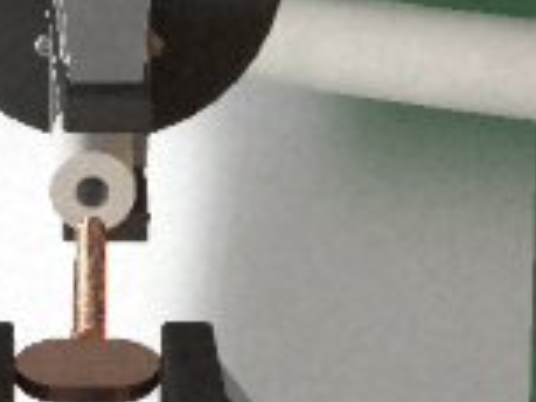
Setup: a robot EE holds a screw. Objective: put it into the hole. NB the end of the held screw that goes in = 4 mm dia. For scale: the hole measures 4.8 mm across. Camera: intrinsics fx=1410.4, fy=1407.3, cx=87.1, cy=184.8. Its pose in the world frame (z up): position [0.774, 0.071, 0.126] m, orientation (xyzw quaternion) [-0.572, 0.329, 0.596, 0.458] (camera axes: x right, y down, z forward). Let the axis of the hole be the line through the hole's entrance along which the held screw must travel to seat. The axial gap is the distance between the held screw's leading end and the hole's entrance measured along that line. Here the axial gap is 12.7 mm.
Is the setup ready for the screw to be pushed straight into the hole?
Yes. It's lined up and straight, so push it straight in.
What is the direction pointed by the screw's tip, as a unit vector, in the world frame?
[0.00, 0.99, 0.16]
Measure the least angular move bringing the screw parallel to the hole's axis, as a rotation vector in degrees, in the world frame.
[1, 0, 0]
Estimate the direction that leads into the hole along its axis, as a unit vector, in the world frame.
[0.00, 0.99, 0.17]
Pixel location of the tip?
[91, 228]
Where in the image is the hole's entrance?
[92, 192]
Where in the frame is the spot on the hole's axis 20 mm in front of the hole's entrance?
[92, 254]
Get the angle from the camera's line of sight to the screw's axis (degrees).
24.0
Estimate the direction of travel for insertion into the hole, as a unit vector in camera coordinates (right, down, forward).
[0.00, -0.38, 0.92]
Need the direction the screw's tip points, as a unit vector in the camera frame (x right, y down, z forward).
[0.01, -0.38, 0.93]
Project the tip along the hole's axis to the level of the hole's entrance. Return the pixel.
[90, 191]
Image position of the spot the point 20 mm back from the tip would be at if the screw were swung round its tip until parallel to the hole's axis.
[91, 298]
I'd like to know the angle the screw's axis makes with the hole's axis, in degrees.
0.7
